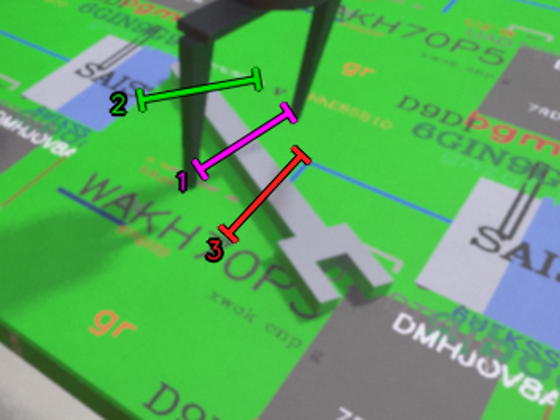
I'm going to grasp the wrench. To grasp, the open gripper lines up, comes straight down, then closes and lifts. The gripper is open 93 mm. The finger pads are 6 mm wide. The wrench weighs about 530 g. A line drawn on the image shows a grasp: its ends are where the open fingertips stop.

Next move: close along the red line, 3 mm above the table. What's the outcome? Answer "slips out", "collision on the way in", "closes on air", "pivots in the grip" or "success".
pivots in the grip
